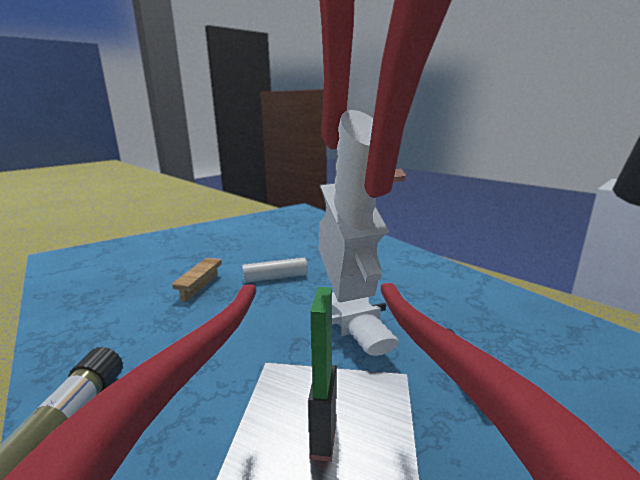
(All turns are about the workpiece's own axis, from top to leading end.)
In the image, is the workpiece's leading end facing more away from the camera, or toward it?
away
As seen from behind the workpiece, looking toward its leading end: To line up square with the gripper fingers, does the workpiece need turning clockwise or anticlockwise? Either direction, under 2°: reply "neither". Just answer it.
anticlockwise
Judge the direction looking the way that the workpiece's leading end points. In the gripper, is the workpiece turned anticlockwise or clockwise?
clockwise
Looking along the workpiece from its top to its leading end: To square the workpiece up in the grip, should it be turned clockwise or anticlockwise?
anticlockwise
